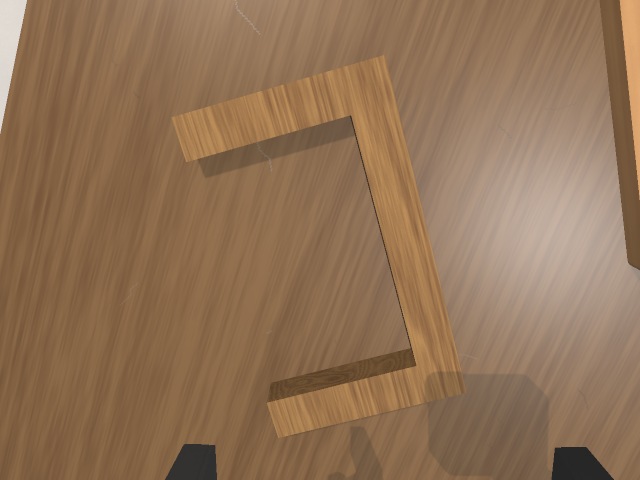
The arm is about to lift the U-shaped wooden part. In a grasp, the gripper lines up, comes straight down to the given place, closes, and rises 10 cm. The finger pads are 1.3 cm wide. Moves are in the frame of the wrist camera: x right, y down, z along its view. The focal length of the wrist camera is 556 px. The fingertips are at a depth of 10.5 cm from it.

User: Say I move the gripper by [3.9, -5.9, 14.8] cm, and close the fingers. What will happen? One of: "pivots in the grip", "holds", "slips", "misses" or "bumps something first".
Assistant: holds

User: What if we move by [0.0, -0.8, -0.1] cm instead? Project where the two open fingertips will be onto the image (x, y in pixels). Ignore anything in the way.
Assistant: [216, 435] and [553, 438]

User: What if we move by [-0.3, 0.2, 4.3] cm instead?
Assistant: [236, 412] and [472, 413]

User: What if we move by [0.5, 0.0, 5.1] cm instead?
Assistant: [266, 398] and [492, 400]

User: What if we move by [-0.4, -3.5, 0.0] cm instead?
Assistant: [197, 288] and [531, 288]

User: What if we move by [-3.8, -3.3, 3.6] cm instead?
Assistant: [92, 287] and [340, 287]
